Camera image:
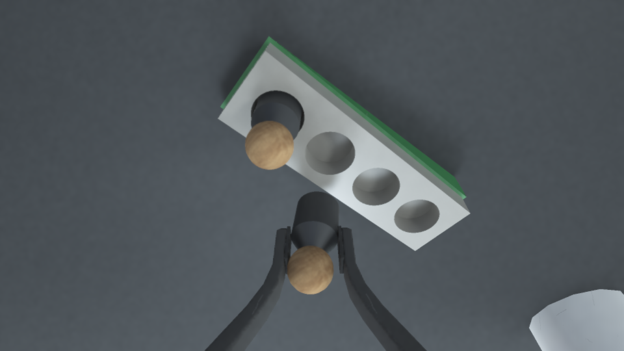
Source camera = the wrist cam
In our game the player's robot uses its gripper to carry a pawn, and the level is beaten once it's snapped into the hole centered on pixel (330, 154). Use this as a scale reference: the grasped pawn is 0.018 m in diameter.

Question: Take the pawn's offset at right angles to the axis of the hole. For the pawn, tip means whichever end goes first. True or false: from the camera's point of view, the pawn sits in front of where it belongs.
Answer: False

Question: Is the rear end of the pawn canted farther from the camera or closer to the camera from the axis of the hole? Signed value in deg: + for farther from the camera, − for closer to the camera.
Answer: 0

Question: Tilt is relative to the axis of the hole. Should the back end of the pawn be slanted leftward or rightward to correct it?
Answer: It should be slanted rightward.

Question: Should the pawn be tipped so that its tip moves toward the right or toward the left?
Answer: Its tip should move toward the left.

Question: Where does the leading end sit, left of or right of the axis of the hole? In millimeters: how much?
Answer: Left, 4.8 mm

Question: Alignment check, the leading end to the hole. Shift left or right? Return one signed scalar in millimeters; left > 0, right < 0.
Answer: -4.8
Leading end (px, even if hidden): (318, 207)
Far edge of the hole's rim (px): (329, 174)
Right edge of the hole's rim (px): (355, 154)
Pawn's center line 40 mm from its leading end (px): (308, 286)
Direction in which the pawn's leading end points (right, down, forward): [0.10, -0.57, 0.82]
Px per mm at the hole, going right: 2.4
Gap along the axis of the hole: 10.1 mm
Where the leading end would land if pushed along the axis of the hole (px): (318, 192)
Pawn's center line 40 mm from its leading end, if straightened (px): (316, 286)
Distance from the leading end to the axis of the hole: 21.0 mm
